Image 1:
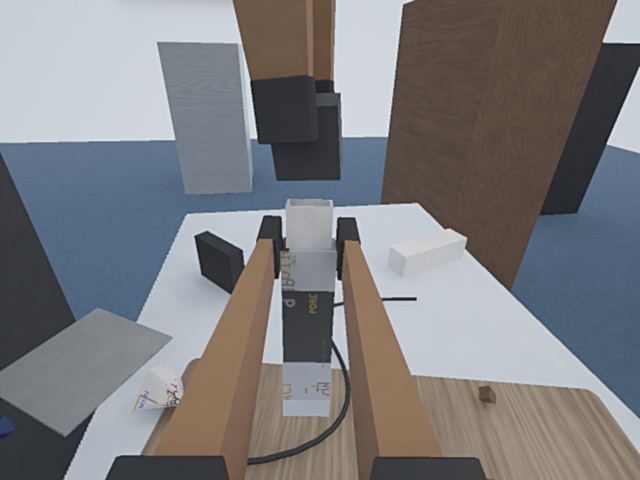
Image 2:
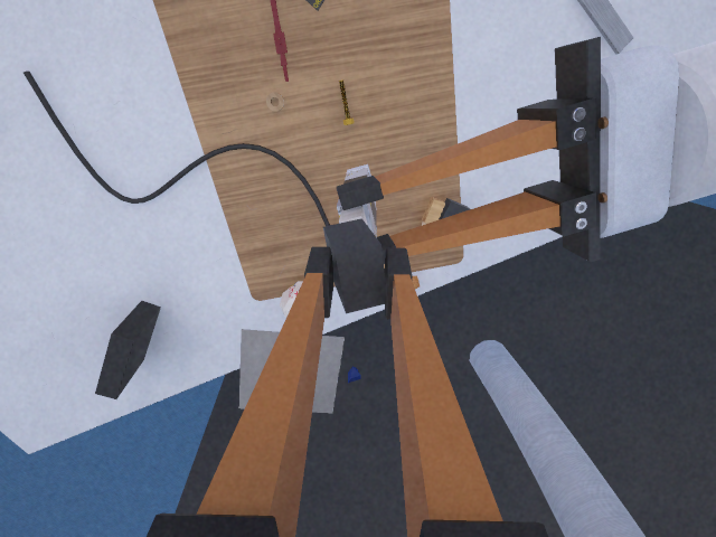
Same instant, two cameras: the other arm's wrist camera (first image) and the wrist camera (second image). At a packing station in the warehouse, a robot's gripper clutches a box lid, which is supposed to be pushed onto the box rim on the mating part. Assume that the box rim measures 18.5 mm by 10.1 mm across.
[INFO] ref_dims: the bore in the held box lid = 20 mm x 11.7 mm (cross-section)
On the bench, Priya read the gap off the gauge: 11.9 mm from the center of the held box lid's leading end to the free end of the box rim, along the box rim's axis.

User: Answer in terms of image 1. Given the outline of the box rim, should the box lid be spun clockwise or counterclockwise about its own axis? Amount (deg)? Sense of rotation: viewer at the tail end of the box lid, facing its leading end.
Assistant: 7 deg counterclockwise

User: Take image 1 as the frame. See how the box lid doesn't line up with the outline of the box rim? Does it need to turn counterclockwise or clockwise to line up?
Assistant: counterclockwise

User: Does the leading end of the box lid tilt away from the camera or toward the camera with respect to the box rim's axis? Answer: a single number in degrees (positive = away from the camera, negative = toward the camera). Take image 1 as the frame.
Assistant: 15

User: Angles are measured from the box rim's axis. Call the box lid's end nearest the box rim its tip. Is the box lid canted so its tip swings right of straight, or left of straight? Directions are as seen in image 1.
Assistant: Right

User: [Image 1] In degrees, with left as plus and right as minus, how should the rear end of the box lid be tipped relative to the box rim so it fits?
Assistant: -6°

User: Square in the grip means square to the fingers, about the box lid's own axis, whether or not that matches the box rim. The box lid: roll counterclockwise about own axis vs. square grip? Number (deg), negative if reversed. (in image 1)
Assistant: 8

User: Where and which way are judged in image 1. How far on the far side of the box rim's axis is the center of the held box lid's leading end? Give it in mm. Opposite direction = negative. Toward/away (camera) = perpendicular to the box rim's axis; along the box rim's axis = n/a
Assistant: 3
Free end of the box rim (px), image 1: [309, 202]
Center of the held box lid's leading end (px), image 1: [311, 171]
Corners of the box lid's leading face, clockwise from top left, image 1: [284, 163], [343, 162], [340, 180], [276, 181]
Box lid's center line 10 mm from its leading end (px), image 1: [308, 147]
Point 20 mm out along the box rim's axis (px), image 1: [310, 151]
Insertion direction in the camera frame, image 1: [-0.03, 0.92, 0.38]
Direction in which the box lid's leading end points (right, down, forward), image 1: [0.07, 0.79, 0.61]
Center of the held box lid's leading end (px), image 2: [346, 249]
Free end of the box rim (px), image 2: [355, 238]
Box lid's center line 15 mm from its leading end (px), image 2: [355, 265]
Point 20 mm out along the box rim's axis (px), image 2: [353, 256]
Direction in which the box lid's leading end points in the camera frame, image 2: [-0.24, -0.44, 0.86]
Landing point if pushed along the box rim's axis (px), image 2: [348, 239]
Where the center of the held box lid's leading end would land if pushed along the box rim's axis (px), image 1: [310, 200]
